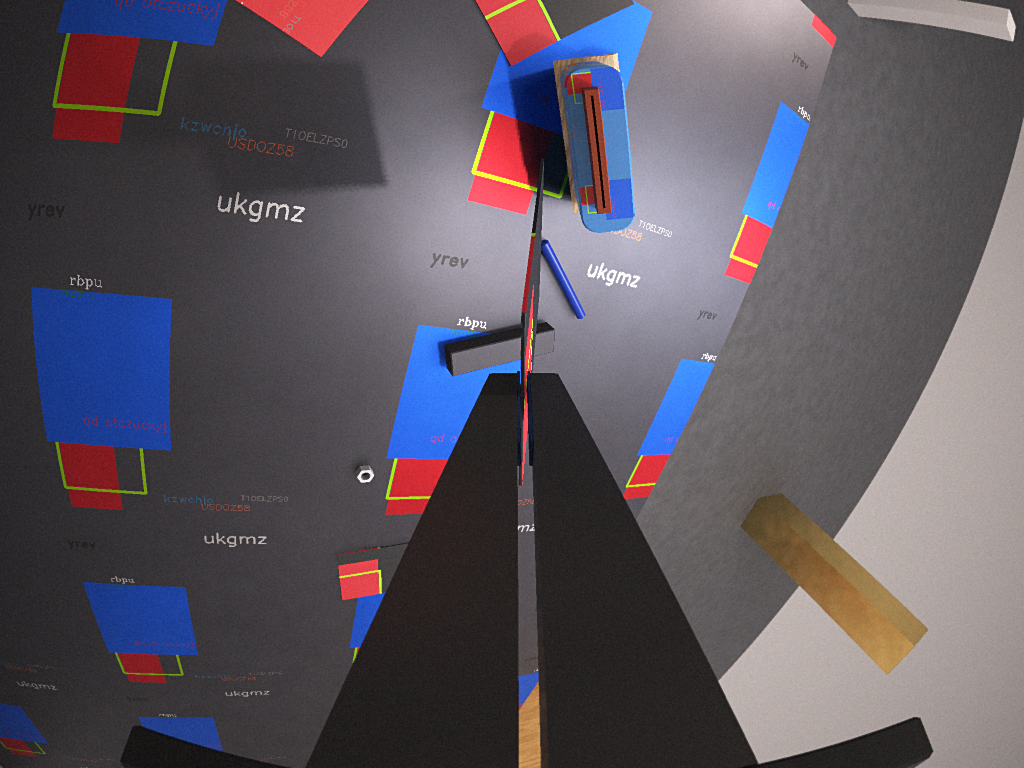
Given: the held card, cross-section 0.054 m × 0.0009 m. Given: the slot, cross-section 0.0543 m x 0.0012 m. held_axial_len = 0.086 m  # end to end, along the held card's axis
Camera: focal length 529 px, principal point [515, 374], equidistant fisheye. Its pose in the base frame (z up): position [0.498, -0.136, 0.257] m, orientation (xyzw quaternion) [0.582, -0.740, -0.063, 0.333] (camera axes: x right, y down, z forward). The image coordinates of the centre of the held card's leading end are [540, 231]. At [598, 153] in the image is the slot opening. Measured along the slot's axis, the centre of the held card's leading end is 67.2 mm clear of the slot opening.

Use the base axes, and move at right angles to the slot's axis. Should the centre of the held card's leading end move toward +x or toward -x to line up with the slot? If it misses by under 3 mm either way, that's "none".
+x
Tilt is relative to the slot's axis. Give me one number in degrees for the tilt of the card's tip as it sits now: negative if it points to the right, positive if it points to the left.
-3°
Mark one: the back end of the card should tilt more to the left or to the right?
right
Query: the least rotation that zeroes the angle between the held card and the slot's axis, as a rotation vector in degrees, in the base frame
[4, 5, -3]
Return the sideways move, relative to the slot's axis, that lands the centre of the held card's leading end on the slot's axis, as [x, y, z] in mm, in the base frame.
[11.2, -25.1, 13.0]
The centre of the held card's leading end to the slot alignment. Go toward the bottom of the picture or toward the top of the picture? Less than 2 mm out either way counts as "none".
Up
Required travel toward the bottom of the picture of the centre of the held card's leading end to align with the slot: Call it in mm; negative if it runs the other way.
-14
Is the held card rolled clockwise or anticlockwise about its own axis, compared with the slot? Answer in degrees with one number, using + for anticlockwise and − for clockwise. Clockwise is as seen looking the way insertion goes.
-10
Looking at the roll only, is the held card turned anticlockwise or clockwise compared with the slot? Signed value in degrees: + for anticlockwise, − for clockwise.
-10
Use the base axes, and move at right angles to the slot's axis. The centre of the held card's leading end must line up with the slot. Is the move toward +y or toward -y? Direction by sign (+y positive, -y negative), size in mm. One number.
-25
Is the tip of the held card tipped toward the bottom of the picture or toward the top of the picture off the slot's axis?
Up
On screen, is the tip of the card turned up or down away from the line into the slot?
up
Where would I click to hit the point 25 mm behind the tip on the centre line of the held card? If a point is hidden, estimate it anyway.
[536, 268]
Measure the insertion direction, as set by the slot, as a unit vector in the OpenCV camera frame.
[0.03, -0.59, 0.80]
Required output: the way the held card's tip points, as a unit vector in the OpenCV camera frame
[0.08, -0.67, 0.73]
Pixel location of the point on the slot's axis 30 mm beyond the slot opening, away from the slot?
[607, 169]
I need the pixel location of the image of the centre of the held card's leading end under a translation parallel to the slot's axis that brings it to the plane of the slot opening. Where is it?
[538, 180]
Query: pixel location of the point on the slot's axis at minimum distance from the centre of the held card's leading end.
[621, 195]
